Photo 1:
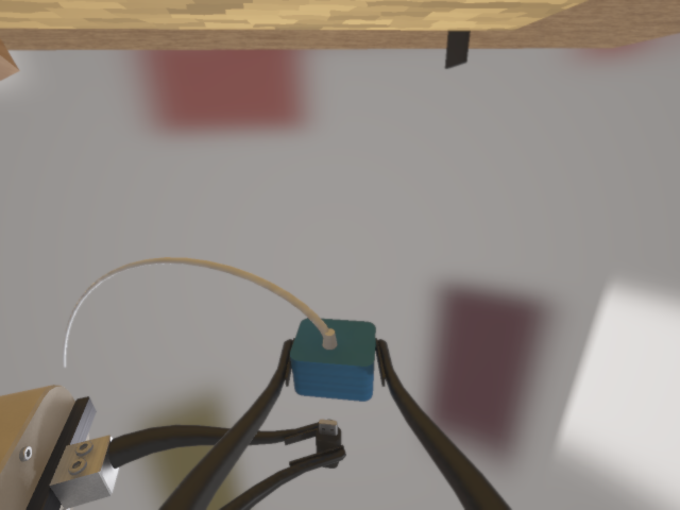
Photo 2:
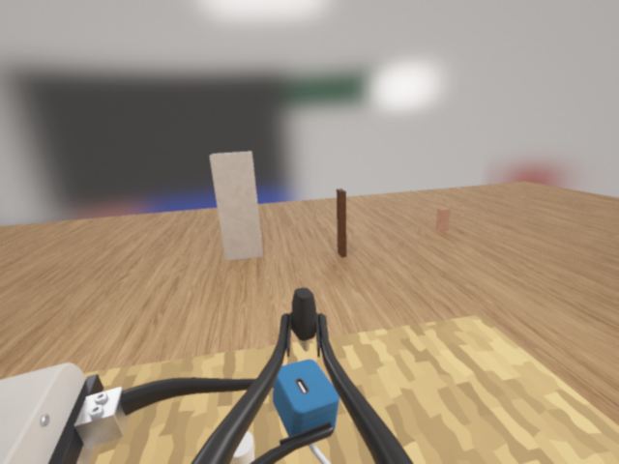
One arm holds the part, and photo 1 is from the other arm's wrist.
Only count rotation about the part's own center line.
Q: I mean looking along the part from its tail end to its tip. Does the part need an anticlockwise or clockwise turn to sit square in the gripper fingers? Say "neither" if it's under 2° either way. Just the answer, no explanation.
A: clockwise
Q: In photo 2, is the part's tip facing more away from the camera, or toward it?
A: away
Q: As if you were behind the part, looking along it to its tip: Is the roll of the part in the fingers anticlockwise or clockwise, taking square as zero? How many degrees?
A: anticlockwise, 26°
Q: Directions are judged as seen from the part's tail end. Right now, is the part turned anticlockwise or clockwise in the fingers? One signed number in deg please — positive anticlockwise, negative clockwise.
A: 26
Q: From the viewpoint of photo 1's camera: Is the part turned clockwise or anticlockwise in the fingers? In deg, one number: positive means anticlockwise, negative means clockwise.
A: -26
